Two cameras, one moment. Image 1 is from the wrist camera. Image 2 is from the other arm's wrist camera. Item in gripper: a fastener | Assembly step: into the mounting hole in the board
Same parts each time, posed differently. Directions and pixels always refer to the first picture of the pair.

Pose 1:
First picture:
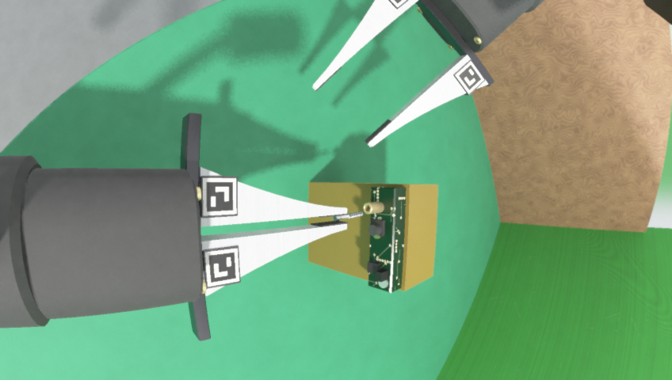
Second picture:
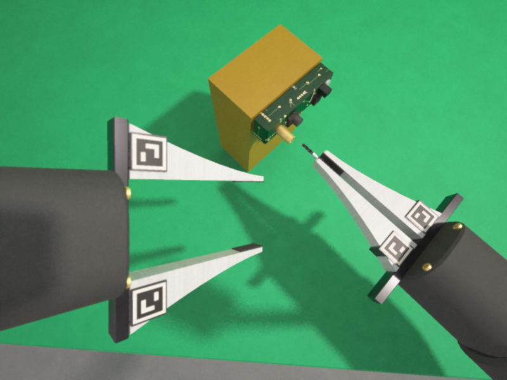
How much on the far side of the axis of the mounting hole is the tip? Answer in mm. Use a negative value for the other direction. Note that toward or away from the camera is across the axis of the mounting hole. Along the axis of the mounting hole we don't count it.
-1
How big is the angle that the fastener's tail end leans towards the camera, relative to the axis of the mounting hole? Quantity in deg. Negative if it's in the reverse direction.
-10
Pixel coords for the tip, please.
(361, 213)

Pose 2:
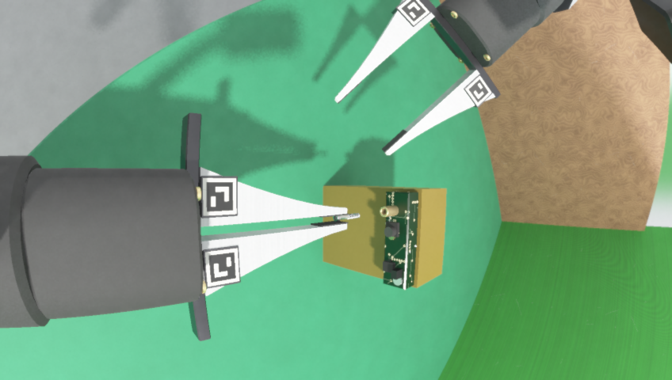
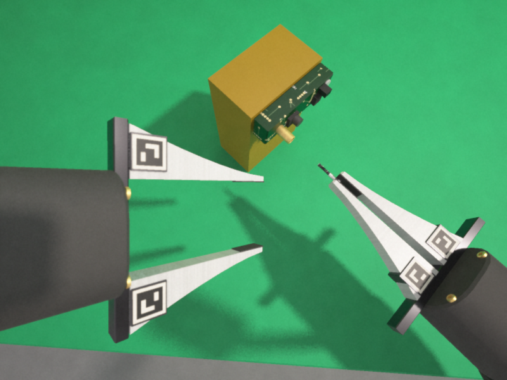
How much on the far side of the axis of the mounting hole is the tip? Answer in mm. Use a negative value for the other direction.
0
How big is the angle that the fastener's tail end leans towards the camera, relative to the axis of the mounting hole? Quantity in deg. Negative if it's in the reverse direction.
0
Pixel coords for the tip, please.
(358, 215)

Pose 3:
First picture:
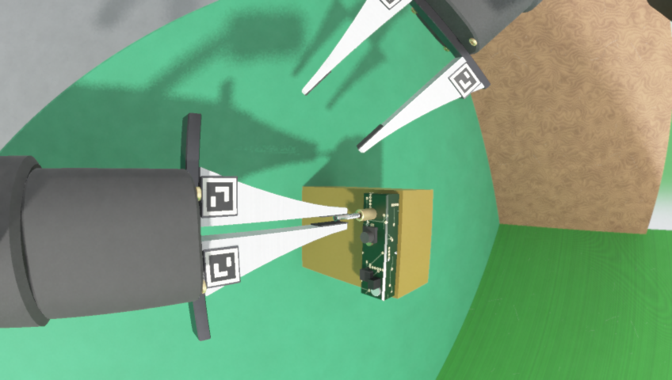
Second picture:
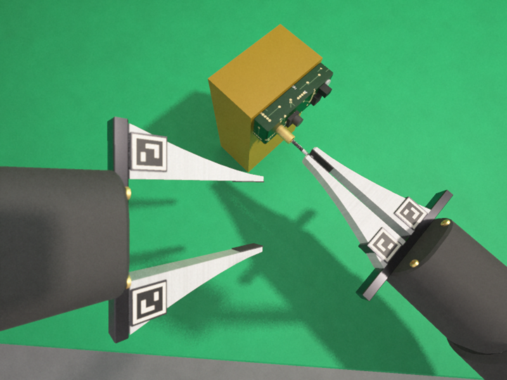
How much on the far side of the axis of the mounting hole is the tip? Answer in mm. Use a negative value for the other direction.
0
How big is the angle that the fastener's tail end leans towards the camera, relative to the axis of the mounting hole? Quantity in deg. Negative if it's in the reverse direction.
0
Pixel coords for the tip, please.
(358, 215)
